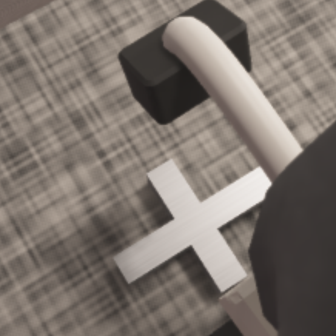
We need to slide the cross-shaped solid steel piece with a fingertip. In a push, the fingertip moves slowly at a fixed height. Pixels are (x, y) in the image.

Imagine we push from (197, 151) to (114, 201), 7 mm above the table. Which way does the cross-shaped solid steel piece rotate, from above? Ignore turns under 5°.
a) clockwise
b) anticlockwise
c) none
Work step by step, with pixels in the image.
In the image, it goes mostly left.
The center of mass is at (194, 226).
The push's line passes above the center of mass.
Pushing left, above the center of mass, turns it counterclockwise.
Answer: b
